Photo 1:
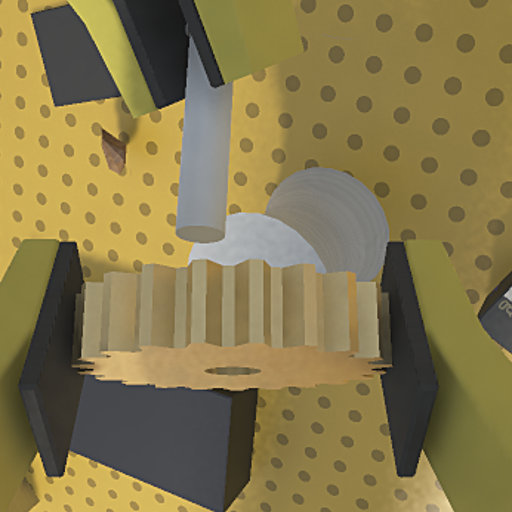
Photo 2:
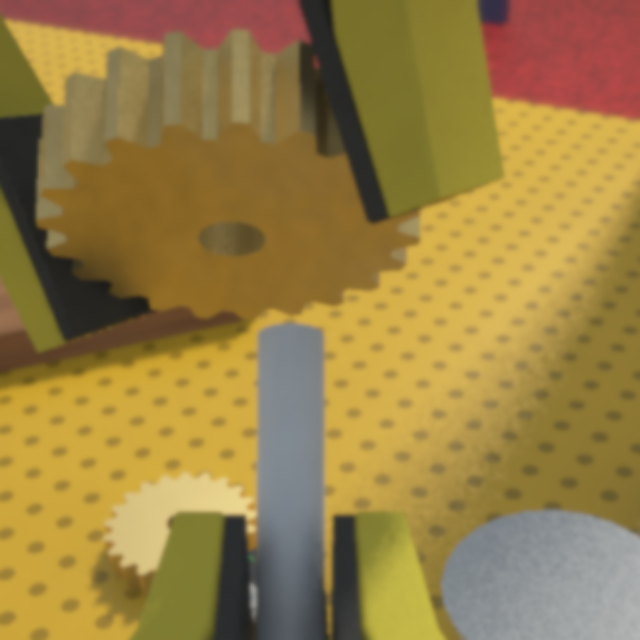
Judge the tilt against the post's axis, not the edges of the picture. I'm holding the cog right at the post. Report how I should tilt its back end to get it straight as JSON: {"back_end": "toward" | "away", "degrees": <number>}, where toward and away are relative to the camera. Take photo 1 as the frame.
{"back_end": "toward", "degrees": 2}
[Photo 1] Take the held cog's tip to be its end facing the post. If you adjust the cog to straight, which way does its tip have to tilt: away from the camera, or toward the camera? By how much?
Away from the camera, 2 degrees
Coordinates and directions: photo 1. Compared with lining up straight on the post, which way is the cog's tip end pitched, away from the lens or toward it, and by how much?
Toward the lens, 2°
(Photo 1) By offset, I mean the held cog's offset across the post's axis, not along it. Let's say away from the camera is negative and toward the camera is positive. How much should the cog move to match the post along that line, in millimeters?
-4.3 mm
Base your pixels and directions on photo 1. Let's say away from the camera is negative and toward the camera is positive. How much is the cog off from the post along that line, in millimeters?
+4.3 mm
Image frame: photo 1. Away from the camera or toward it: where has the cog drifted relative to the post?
Toward it
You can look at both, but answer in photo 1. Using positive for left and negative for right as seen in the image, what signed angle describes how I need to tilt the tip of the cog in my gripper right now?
-2°
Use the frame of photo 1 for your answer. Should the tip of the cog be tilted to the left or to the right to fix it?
The tip should be tilted to the right.
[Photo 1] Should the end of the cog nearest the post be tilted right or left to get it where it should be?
right
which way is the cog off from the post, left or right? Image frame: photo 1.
right
